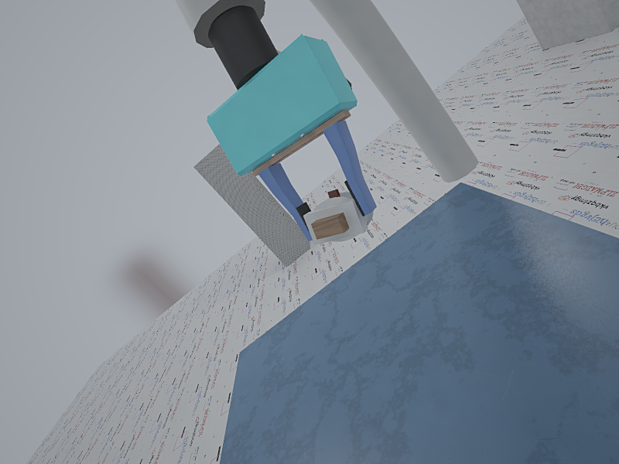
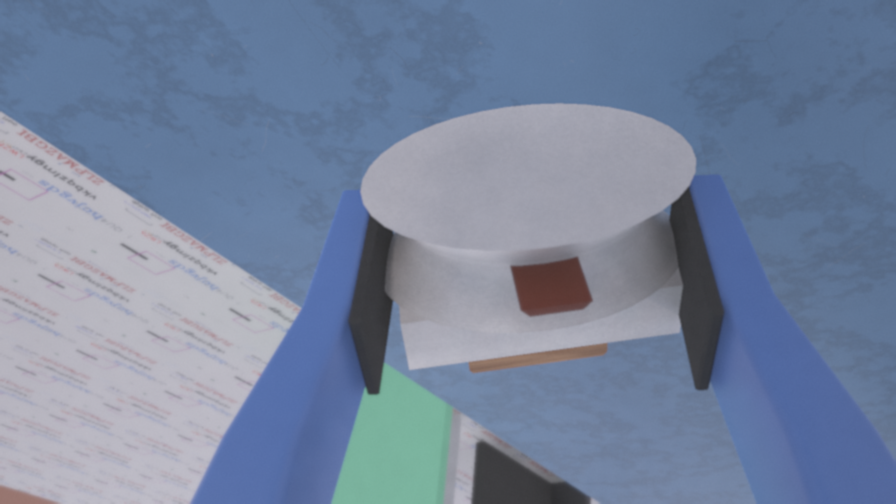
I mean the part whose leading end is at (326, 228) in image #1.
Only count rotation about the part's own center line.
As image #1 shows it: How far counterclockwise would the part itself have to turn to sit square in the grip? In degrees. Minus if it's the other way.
9
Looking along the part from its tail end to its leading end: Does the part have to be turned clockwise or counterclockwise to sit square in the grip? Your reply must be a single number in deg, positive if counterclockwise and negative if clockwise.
-9
